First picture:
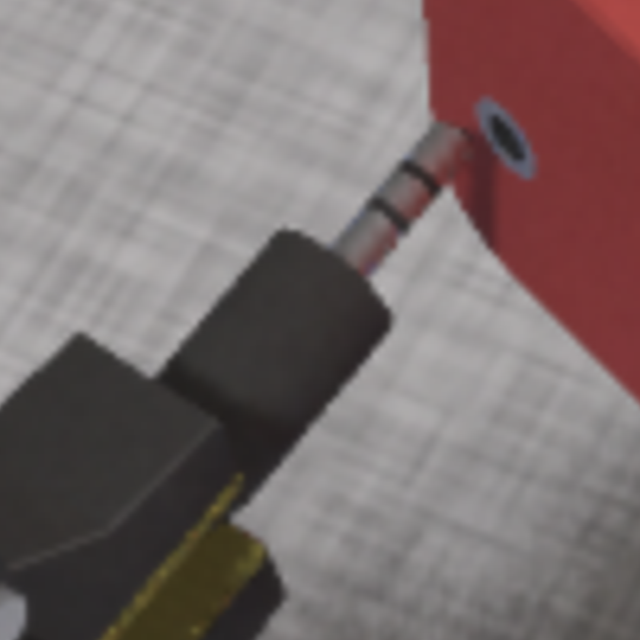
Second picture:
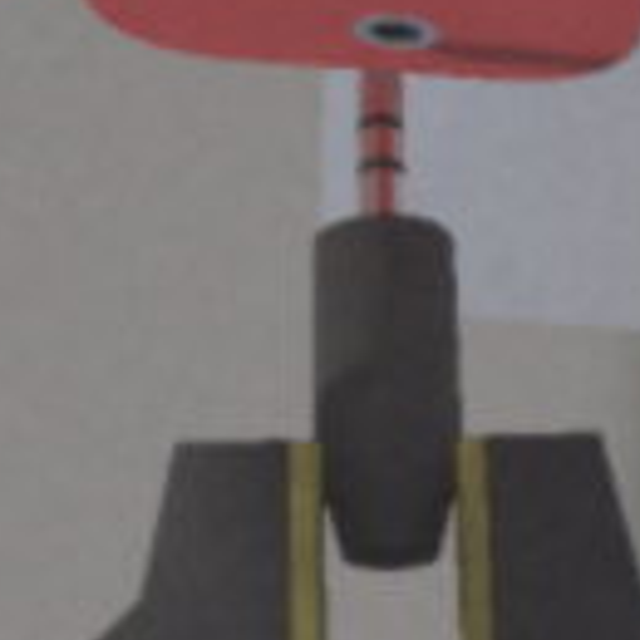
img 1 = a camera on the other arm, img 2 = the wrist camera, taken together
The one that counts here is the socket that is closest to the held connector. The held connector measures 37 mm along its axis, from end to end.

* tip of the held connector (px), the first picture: [457, 133]
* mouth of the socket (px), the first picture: [506, 138]
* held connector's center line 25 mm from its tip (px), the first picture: [233, 401]
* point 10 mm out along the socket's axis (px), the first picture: [394, 215]
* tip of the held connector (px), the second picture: [379, 76]
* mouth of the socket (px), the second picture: [396, 31]
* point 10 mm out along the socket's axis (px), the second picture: [384, 165]
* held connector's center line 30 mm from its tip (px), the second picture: [388, 459]
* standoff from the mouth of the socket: 2.8 mm
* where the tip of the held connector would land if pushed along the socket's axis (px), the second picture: [382, 40]
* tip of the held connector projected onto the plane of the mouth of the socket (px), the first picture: [488, 112]

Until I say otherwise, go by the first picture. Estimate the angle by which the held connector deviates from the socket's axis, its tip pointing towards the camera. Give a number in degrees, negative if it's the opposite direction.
-1

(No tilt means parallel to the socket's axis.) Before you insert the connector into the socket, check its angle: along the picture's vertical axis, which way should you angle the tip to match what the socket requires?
Down

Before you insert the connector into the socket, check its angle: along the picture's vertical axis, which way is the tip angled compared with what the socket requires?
Up

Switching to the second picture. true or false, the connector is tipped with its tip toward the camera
false

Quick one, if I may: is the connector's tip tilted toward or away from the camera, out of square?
Away
